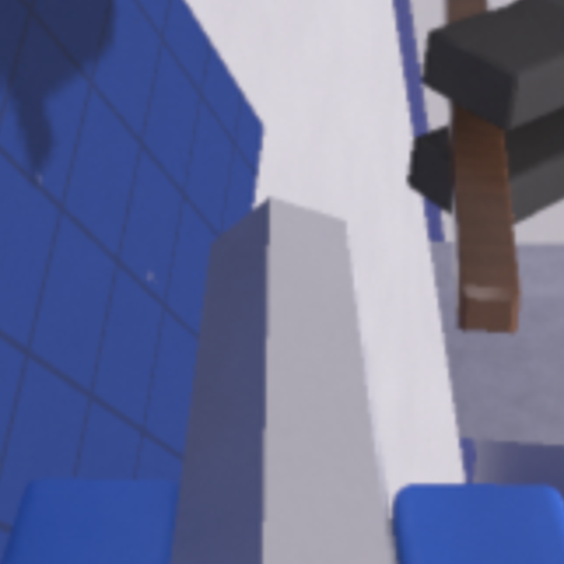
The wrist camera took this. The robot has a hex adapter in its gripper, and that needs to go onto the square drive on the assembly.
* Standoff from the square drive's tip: 8.3 mm
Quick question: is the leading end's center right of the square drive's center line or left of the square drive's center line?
Left
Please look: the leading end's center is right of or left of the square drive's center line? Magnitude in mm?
20.4 mm left
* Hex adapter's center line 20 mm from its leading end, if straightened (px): (260,437)
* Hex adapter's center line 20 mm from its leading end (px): (286,390)
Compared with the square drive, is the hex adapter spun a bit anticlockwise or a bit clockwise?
clockwise
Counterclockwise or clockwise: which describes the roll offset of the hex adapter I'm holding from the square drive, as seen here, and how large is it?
Clockwise, 19°.
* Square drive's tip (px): (488,315)
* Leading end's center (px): (285,266)
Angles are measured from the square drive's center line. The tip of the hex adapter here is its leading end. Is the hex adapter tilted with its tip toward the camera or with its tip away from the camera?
It's tilted 14° with its tip away from the camera.
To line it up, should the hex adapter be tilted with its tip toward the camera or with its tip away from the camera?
Tilt it 14° with its tip toward the camera.
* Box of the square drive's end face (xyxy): [462, 295, 516, 336]
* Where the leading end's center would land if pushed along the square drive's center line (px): (293,210)
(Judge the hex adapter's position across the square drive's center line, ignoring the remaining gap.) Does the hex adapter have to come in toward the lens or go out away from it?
out
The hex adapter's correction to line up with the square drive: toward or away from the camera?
Away
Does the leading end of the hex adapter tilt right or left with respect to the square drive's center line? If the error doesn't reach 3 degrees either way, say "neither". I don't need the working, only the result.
Left
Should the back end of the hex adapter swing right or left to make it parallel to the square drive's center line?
Left
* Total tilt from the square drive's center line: 15 degrees
